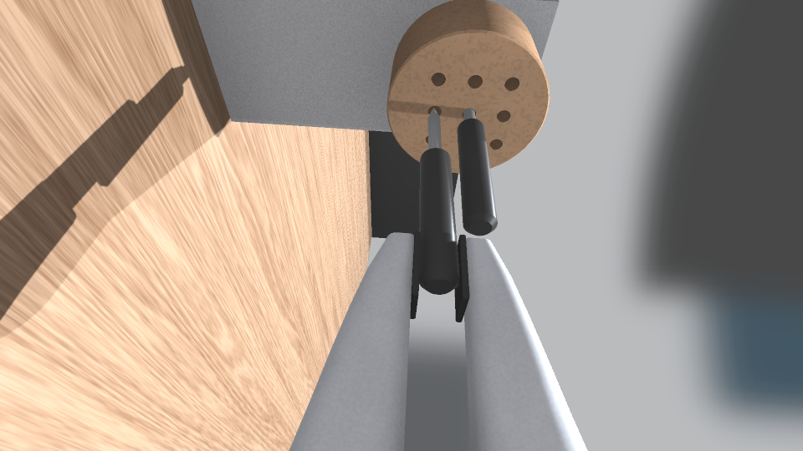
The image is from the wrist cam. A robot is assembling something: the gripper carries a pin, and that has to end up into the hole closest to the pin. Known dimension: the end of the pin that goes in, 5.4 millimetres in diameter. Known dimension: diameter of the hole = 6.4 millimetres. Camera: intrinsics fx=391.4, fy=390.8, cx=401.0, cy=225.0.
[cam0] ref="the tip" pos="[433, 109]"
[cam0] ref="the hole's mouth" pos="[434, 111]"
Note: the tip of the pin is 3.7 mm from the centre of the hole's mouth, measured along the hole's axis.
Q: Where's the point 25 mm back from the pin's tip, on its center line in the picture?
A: [434, 141]

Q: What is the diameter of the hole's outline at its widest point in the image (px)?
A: 14 px

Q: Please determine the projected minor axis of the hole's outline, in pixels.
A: 12 px

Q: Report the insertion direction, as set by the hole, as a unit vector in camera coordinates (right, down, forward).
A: [0.06, -0.74, 0.67]

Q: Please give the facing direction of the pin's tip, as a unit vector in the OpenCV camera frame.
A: [0.04, -0.73, 0.68]

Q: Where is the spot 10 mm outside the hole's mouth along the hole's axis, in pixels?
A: [434, 124]

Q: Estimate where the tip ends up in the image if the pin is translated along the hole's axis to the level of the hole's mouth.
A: [433, 104]

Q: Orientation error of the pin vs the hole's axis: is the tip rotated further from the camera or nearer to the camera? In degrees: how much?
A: further, 0.8°

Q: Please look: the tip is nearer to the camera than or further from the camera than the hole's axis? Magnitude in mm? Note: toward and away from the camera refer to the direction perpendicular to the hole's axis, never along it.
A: nearer, 4 mm

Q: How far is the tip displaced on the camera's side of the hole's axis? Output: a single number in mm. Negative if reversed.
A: 4

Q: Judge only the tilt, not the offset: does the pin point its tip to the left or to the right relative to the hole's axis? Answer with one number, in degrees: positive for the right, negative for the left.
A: -1.2
